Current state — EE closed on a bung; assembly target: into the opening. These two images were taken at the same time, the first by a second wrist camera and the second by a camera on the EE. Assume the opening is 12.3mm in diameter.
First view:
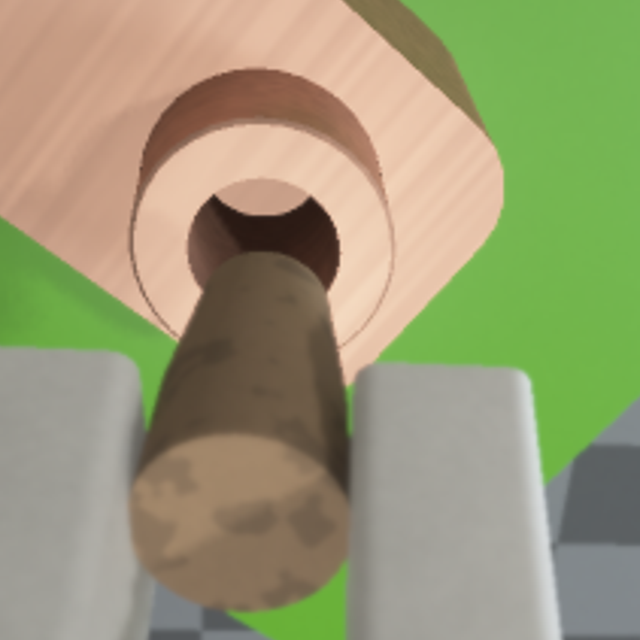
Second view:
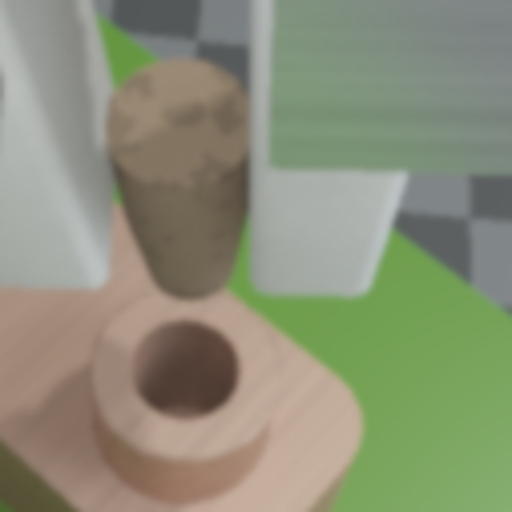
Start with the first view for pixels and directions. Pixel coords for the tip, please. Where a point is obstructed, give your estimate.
(265, 310)
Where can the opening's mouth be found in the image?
(264, 253)
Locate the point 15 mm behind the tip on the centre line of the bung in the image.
(251, 432)
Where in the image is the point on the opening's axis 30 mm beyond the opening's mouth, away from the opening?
(269, 439)
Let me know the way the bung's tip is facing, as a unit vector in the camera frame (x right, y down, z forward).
[-0.05, -0.65, 0.76]
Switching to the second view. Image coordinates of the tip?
(191, 261)
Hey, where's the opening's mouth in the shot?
(185, 368)
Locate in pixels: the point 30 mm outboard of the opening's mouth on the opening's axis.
(194, 220)
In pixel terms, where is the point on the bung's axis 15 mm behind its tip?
(184, 182)
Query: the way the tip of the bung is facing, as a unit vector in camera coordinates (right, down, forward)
[0.00, 0.45, 0.89]
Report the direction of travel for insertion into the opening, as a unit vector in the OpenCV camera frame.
[-0.07, 0.51, 0.86]
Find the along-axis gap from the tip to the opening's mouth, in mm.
17.9
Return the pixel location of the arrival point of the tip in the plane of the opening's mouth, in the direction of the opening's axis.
(186, 343)
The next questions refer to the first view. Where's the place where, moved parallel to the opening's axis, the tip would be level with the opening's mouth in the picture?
(263, 215)
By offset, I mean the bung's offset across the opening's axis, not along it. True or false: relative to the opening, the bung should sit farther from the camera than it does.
True
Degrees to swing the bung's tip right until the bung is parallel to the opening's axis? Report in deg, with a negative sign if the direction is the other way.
-4
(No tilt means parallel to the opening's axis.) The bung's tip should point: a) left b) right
a
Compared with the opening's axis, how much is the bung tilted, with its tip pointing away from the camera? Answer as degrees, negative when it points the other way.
-4
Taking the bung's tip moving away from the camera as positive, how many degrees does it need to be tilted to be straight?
4°
